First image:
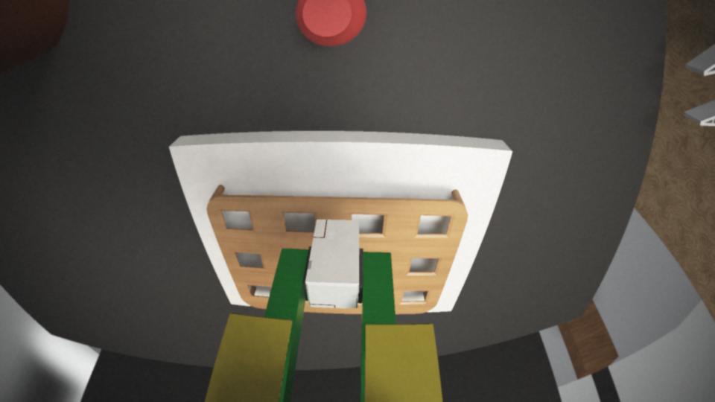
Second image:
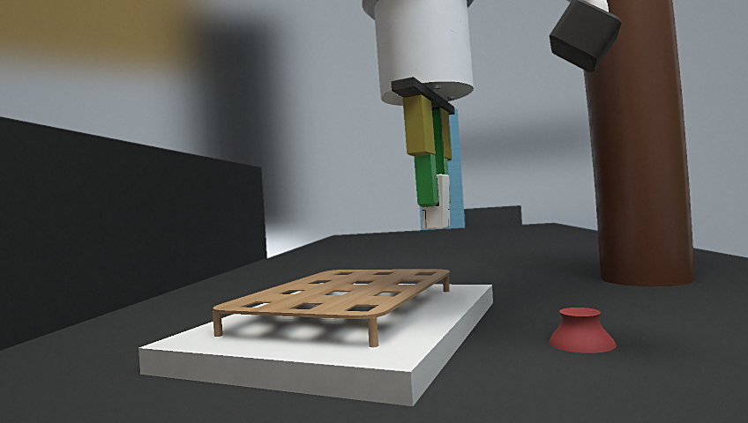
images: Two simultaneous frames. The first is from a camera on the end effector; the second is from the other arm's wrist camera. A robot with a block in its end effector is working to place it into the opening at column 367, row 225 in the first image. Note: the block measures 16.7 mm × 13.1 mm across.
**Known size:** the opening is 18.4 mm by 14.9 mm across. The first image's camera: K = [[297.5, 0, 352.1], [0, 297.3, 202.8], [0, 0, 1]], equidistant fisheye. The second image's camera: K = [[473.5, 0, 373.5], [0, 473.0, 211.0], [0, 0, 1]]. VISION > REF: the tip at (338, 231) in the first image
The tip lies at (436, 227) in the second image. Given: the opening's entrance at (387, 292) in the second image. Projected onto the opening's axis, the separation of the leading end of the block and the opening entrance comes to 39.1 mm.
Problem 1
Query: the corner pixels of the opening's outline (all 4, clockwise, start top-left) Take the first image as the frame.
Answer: (351, 215), (384, 216), (382, 235), (351, 234)

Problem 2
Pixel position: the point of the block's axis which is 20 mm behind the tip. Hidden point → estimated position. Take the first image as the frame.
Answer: (335, 267)

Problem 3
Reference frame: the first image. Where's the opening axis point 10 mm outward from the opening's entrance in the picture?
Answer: (367, 237)

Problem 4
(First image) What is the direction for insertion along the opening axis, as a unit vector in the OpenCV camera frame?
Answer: [0.02, -0.60, 0.80]

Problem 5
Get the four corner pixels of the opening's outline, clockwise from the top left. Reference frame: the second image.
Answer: (370, 295), (381, 289), (403, 290), (392, 295)

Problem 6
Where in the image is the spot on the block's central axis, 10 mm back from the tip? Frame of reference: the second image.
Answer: (436, 212)

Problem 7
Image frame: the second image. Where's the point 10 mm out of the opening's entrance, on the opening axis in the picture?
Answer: (386, 276)

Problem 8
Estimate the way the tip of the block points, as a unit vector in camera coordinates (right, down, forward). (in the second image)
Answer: [0.02, 1.00, 0.03]

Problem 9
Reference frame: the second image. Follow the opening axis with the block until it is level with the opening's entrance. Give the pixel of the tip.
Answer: (440, 289)

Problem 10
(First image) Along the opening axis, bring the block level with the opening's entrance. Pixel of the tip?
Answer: (342, 179)

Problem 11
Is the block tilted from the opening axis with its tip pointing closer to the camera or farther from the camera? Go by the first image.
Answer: Farther

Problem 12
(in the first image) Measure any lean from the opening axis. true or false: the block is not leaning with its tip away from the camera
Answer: false

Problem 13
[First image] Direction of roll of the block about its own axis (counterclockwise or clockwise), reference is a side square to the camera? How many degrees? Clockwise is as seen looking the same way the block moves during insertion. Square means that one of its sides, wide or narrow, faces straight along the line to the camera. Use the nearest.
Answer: 5° counterclockwise

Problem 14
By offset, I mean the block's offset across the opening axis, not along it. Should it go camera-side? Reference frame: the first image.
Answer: No.

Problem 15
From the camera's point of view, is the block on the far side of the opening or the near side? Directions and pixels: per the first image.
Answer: The near side
